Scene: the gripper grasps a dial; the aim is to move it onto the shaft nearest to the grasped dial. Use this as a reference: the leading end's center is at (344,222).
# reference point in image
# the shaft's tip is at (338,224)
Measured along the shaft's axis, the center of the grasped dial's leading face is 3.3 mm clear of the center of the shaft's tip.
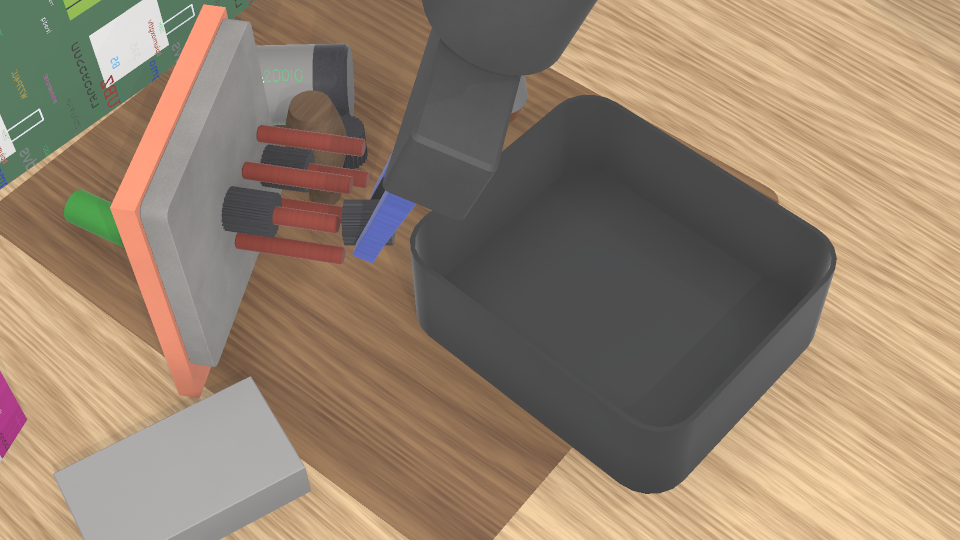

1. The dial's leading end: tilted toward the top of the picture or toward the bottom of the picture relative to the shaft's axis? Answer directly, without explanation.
down

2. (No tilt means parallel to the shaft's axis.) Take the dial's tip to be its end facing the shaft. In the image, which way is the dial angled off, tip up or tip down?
Tip down

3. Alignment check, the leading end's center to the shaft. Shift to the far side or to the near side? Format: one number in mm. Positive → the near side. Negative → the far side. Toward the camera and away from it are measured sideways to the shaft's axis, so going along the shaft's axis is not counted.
-1.8

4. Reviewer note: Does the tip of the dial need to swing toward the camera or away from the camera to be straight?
The tip needs to swing 5.9° away from the camera.
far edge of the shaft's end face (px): (340,224)
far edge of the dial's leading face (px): (347,223)
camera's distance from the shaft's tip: 65.7 cm
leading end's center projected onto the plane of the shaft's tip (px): (337,221)
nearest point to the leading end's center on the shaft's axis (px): (345,225)
